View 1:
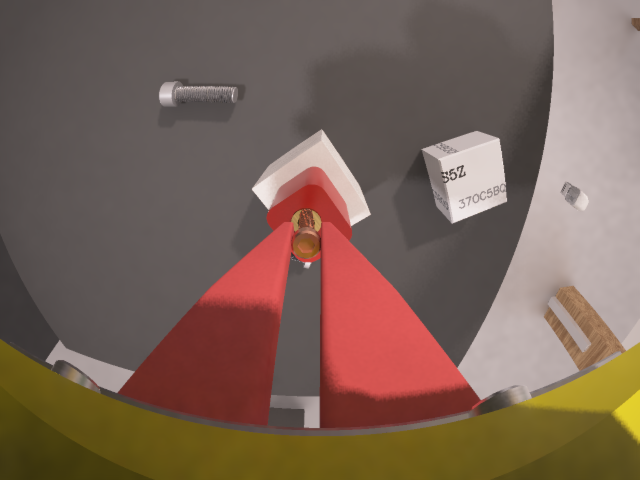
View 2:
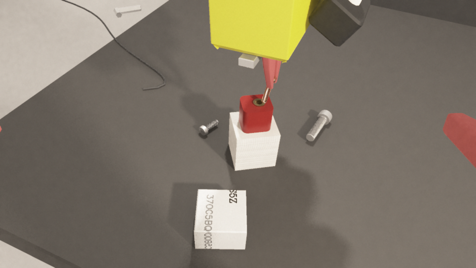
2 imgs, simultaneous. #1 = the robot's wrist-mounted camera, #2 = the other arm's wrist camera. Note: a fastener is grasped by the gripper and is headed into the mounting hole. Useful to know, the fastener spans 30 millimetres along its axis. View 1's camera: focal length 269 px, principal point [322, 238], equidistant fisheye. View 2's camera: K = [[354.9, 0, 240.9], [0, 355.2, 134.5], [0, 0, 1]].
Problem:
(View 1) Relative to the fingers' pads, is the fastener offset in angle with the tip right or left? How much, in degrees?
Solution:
3° left
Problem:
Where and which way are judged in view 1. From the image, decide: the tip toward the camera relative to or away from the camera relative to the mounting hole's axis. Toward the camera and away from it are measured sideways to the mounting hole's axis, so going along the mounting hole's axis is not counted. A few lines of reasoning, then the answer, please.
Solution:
View 1: tip at [306, 215], mounting hole at [306, 223]
View 2: tip at [264, 101], mounting hole at [259, 102]
Let g be the gap along the axis, d the offset away from view 1's camera, and s the offset to the right in view 1
s ≈ -0.3 mm
In view 1 it looks -2.8 mm out along the axis: 0.45 g + 0.89 d = -2.8
In view 2 it looks 1.5 mm out along the axis: 0.78 g + 0.26 d - 0.57 s = 1.5
Solving: g = 3.3 mm, d = -4.8 mm
Final answer: toward
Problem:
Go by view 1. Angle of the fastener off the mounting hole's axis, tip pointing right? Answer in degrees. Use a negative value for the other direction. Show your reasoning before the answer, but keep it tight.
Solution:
Tip at [306, 215]
20 mm back along its center line: [306, 233]
If it were straight, that would be at [302, 243]
The difference has a component of 2.2 px right
At about 3.46 px/mm, that's 2.2 / 3.46 = 0.6 mm
Its rear end leans asin(0.6 / 20) = 2° that way, so its tip points left
Final answer: -2
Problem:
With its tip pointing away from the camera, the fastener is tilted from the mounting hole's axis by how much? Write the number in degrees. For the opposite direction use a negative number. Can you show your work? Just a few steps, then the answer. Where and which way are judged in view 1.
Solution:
Tip at [306, 215]
20 mm back along its center line: [306, 233]
If it were straight, that would be at [302, 243]
The difference has a component of 10.5 px toward the camera
At about 3.0 px/mm, that's 10.5 / 3.0 = 3.5 mm
Its rear end leans asin(3.5 / 20) = 10° that way, so its tip points away from the camera
Final answer: 10
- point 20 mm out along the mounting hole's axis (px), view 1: [302, 251]
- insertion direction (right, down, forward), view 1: [0.00, -0.50, 0.87]
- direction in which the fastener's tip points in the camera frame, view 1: [-0.05, -0.34, 0.94]
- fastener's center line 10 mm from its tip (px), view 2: [266, 93]
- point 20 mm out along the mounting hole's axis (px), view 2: [261, 84]
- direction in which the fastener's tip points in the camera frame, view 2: [-0.19, 0.62, 0.76]
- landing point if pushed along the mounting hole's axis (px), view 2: [263, 103]
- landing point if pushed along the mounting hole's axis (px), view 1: [306, 211]
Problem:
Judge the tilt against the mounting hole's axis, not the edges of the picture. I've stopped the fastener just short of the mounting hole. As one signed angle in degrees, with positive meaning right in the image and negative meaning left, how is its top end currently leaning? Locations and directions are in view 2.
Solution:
8°
